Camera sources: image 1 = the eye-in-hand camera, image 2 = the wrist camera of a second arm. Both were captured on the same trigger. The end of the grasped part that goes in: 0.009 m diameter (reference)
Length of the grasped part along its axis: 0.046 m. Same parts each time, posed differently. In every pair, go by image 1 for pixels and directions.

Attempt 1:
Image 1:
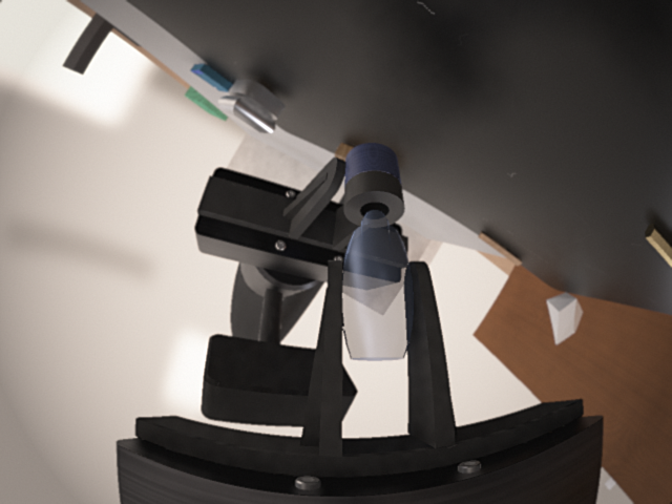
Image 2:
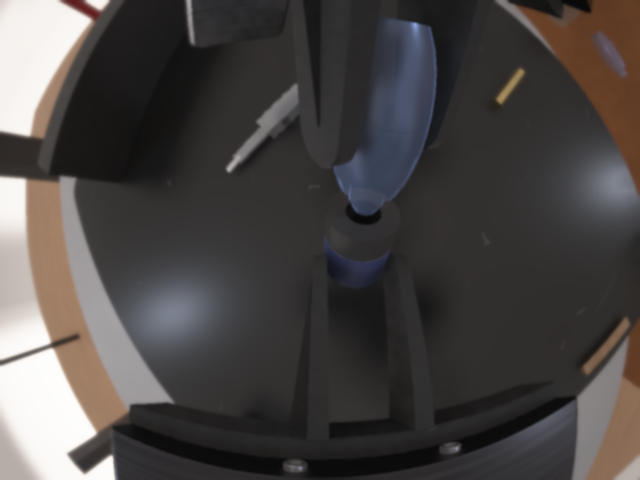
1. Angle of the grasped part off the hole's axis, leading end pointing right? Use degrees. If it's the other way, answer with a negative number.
0.2
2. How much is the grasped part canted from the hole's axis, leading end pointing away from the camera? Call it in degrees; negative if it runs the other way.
0.0
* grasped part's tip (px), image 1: x=374, y=215
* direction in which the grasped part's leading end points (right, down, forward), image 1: [0.05, -0.89, 0.46]

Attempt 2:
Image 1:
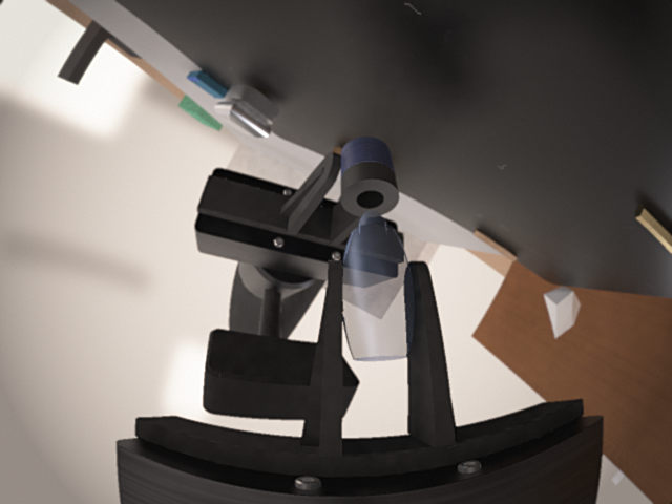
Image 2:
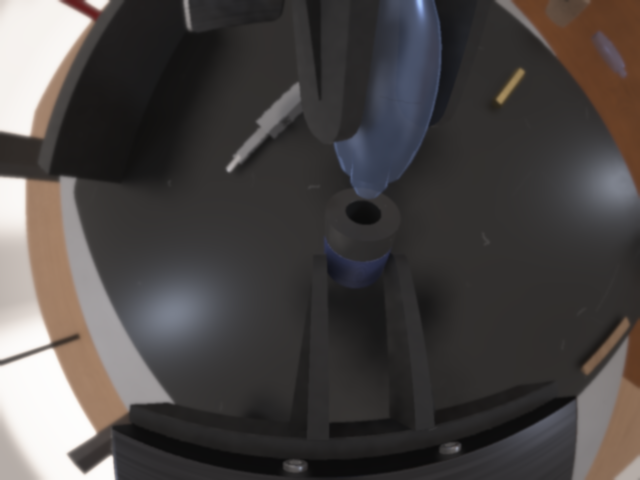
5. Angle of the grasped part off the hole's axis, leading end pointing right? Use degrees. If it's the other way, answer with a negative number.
0.0
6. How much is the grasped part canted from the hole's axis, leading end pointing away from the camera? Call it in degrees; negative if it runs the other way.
0.0
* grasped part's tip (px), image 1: x=371, y=216
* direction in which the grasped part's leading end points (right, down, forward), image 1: [0.01, -0.87, 0.49]

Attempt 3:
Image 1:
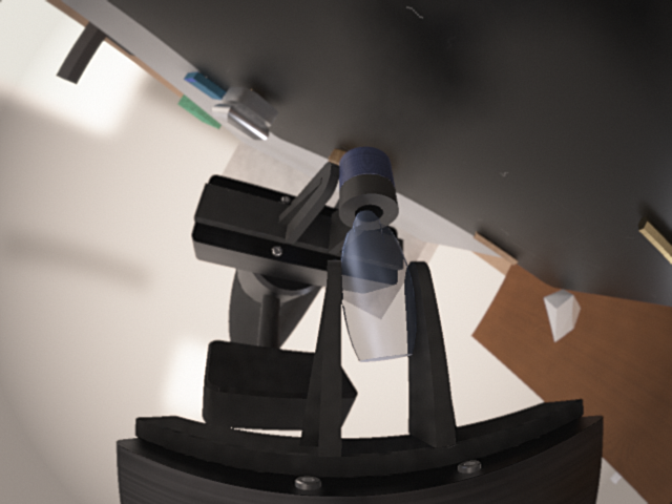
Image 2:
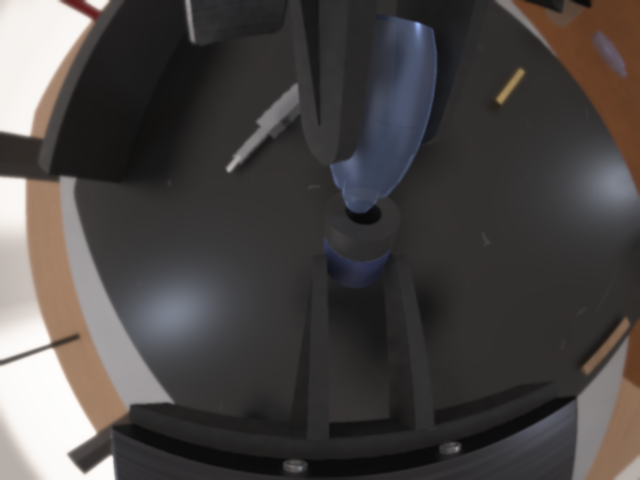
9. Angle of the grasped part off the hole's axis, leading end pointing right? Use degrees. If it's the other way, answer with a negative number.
-4.6
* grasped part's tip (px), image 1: x=365, y=215
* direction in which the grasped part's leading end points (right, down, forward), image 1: [-0.07, -0.87, 0.48]

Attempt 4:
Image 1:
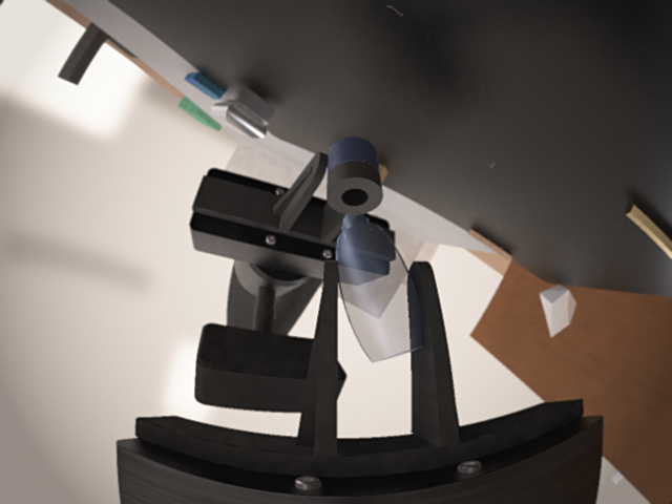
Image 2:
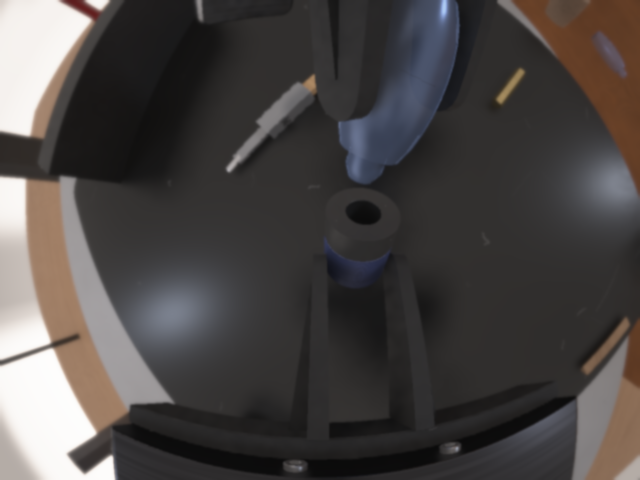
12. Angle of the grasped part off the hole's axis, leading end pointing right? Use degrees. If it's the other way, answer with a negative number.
-14.0
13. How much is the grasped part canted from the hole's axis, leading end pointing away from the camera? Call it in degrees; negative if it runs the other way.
-1.3
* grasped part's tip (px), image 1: x=352, y=217
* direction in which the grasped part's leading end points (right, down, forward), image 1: [-0.23, -0.85, 0.48]
